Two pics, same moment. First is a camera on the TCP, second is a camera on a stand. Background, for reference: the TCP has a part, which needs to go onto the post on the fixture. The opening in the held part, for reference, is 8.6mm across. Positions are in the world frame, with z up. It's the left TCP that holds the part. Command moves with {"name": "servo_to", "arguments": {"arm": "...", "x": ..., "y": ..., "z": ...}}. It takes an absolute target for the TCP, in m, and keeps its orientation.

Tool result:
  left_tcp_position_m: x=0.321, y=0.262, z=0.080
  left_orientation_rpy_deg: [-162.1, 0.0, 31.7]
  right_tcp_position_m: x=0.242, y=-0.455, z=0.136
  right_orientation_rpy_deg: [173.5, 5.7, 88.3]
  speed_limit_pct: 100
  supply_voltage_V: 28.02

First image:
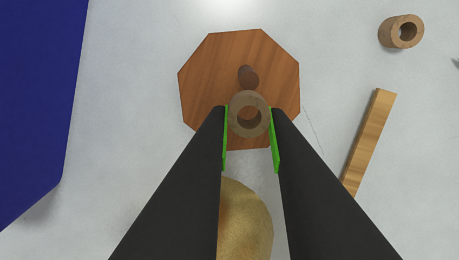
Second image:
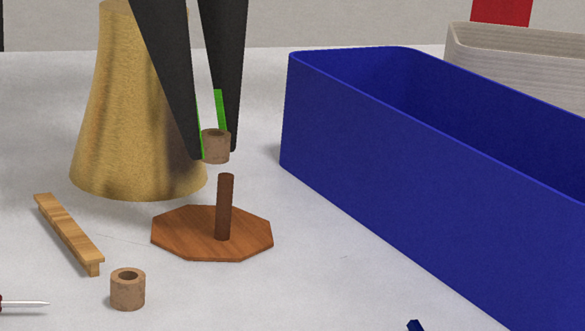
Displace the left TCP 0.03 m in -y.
{"name": "servo_to", "arguments": {"arm": "left", "x": 0.321, "y": 0.232, "z": 0.080}}
